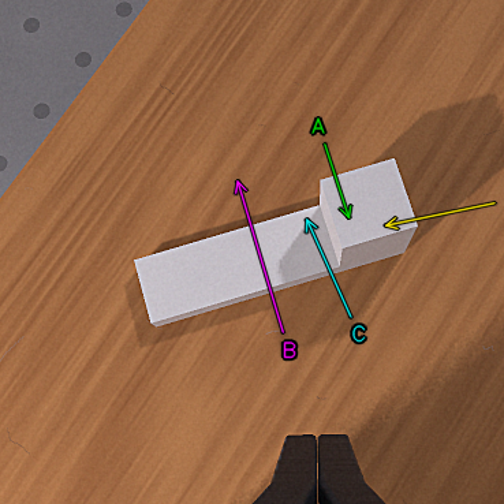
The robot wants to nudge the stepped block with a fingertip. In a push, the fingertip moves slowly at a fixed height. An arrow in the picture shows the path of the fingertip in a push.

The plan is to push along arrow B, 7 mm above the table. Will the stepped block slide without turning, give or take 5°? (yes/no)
no
